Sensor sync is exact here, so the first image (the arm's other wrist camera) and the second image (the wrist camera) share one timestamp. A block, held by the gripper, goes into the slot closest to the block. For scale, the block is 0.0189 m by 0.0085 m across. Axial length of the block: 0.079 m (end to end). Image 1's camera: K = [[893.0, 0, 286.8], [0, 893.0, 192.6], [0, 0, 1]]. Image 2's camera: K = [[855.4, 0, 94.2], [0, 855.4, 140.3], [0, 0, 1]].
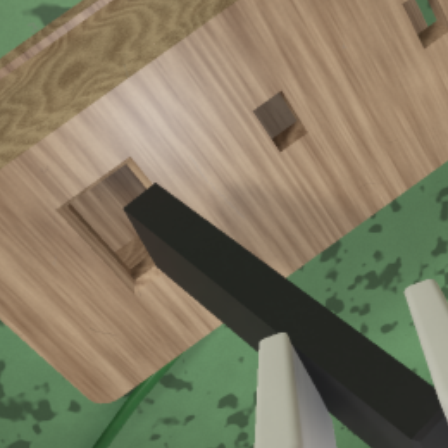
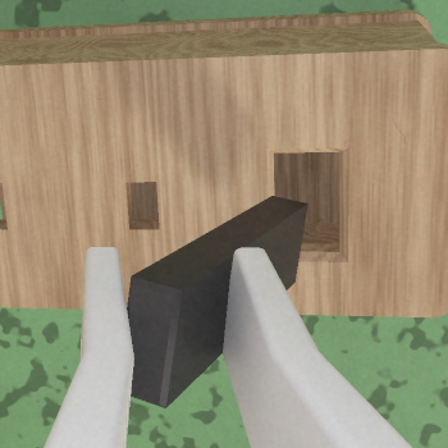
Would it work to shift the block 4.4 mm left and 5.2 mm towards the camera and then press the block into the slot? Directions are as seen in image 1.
Not yet. That move goes the wrong way. Swing the block's back end 18° left and 8° towards the camera, pivoting on its leading end. Roll it 8° counterclockwise, as seen from its back end. Shift the block 4.4 mm left and 5.2 mm away from the camera. Then push it straight in.
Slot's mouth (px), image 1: (132, 228)
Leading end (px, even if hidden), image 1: (153, 224)
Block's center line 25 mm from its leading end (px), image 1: (226, 281)
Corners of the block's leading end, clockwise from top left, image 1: (125, 206), (151, 186), (180, 240), (155, 260)
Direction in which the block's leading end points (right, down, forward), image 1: [-0.65, -0.42, 0.64]
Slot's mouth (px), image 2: (307, 205)
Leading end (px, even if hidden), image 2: (284, 238)
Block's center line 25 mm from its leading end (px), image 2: (252, 262)
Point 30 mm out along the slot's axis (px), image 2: (312, 260)
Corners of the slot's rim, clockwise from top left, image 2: (273, 155), (340, 154), (340, 255), (275, 254)
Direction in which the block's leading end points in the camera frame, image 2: [0.46, -0.10, 0.88]
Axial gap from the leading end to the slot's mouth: 9.9 mm
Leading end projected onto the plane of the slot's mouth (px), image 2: (284, 221)
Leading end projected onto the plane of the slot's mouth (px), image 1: (142, 201)
